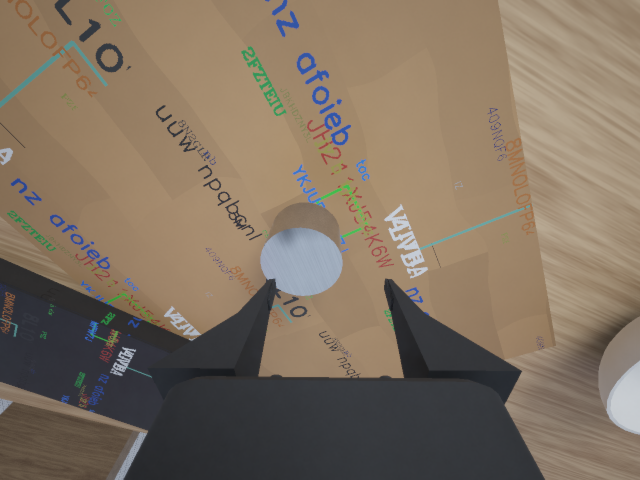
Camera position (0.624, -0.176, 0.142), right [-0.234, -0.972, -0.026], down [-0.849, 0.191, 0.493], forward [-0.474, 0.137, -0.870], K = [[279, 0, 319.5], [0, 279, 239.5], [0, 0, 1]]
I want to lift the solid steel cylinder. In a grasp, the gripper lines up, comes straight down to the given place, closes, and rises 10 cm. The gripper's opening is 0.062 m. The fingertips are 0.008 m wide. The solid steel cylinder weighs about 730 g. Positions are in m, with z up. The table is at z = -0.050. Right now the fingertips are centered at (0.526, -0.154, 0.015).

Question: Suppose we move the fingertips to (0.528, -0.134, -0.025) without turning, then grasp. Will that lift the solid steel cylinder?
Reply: Yes.

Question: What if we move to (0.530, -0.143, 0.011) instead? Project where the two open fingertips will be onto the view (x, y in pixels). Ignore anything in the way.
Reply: (257, 277) and (363, 276)
